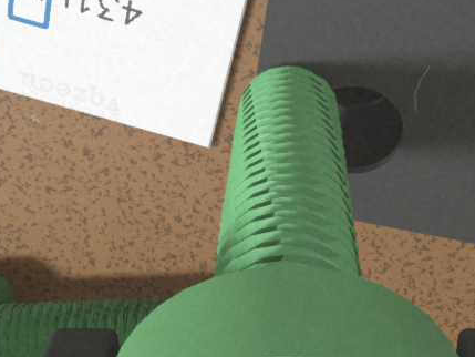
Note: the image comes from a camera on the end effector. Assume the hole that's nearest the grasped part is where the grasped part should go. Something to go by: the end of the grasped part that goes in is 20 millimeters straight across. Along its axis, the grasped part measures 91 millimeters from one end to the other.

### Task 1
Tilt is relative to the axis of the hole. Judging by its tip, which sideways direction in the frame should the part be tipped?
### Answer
Right

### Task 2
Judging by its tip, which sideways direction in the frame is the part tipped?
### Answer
Left

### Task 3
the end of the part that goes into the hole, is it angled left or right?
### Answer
left

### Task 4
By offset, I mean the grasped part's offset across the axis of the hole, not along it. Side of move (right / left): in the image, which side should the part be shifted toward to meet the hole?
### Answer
Right

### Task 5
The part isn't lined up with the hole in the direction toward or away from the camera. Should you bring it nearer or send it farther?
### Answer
Farther

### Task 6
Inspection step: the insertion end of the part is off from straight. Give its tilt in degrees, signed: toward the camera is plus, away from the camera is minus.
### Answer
-4°

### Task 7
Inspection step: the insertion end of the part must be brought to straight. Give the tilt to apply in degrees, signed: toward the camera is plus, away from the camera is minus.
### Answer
4°

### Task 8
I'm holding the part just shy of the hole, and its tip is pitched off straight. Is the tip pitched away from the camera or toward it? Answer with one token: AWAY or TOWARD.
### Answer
AWAY
